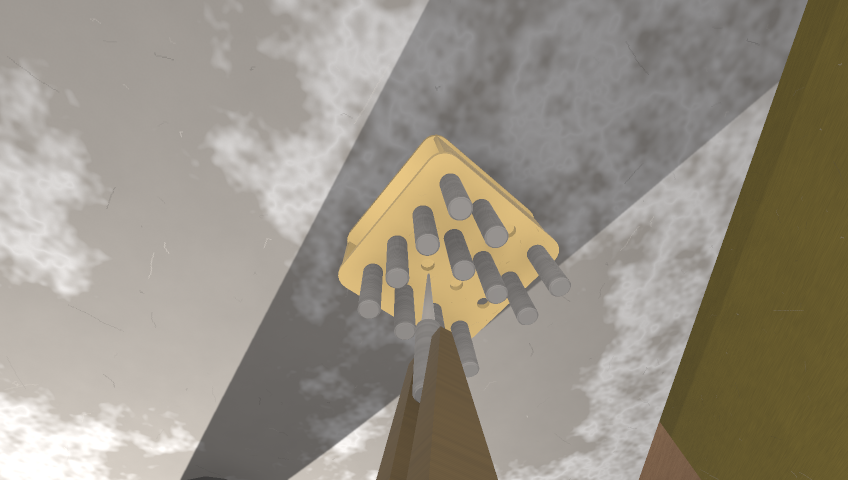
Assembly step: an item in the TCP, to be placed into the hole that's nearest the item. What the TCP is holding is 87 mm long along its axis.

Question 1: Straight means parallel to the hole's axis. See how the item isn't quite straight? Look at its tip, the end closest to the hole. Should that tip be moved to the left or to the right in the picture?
Left

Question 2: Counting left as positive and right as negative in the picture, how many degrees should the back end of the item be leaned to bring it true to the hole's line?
-4°

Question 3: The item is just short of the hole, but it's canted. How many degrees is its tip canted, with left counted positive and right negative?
-4°
